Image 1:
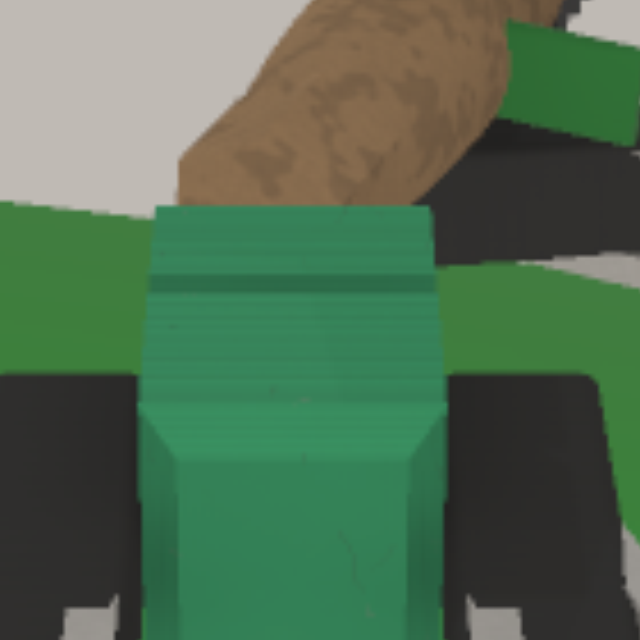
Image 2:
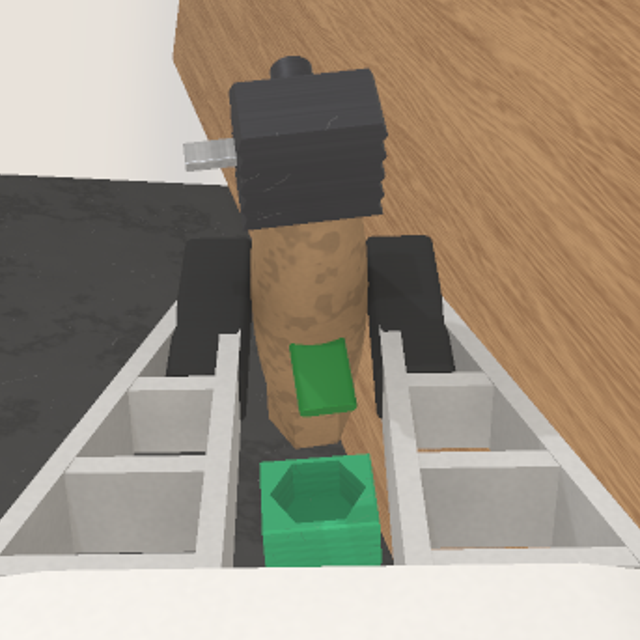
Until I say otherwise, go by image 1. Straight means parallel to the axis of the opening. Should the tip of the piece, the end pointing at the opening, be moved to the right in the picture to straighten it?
Yes
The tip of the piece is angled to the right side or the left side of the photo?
It is angled to the left side.
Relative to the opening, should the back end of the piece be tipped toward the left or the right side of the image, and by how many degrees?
Toward the left side, 21 degrees
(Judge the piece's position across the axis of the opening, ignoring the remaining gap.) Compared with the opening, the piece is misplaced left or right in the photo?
Left
